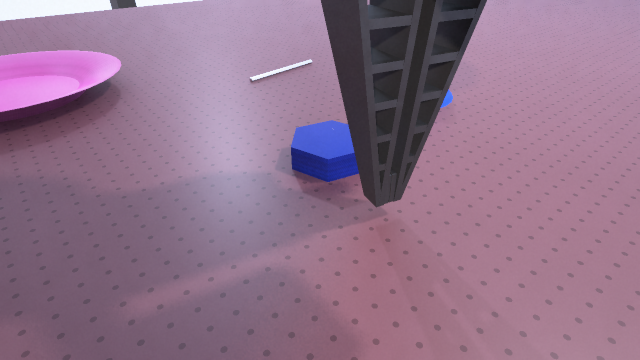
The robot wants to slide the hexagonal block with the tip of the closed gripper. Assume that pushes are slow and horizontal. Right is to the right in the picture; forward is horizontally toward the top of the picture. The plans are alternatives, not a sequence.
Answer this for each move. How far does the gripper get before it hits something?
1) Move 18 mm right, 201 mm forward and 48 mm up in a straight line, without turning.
All the way
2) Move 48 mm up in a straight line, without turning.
All the way
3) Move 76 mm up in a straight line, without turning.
All the way
